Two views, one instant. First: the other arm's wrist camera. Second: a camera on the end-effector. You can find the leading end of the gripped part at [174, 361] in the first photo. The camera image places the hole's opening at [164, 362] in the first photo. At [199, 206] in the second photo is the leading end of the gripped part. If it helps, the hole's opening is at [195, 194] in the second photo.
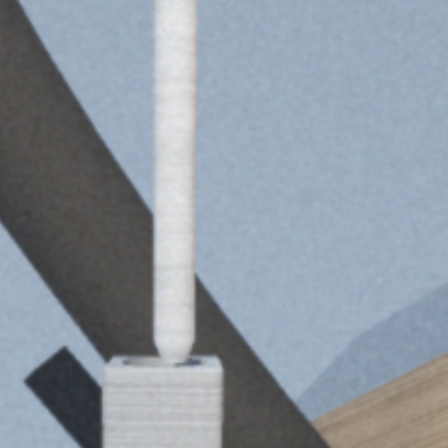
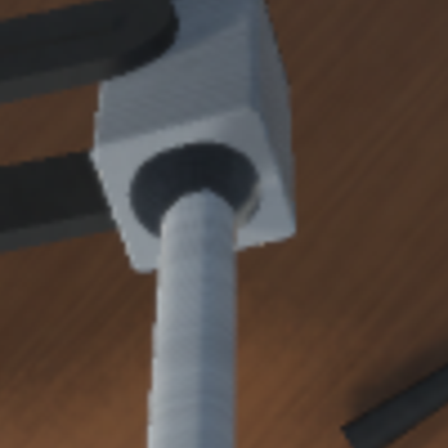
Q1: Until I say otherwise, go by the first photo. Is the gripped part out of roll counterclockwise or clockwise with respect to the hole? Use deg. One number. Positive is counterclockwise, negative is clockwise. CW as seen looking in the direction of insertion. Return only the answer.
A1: 0
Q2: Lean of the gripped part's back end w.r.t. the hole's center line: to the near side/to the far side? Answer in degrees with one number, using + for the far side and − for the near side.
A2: 0
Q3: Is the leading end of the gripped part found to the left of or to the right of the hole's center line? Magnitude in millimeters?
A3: 2 mm right
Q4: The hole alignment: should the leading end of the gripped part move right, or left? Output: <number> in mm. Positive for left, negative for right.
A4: 2
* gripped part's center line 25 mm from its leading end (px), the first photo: [175, 212]
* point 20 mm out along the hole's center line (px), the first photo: [164, 244]
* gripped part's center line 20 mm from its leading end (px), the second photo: [196, 297]
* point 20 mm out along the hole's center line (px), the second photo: [192, 284]
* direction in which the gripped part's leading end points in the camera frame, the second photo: [0.05, -0.69, 0.73]
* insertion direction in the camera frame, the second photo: [0.04, -0.69, 0.73]
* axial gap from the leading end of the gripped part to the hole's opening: 0 mm
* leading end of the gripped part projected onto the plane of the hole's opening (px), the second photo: [199, 205]
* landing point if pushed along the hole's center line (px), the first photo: [174, 362]
